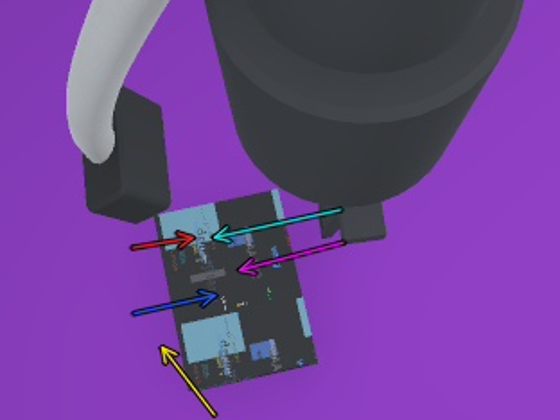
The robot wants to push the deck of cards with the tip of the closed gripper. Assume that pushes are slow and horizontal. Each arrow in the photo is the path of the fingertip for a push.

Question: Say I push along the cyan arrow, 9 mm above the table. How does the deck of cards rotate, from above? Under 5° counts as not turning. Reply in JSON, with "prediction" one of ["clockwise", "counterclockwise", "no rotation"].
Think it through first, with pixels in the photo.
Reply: The push goes from (340, 209) to (214, 237).
In the photo, it goes mostly left.
The center of mass is at (236, 291).
The push's line passes above the center of mass.
Pushing left, above the center of mass, turns it counterclockwise.
Answer: {"prediction": "counterclockwise"}
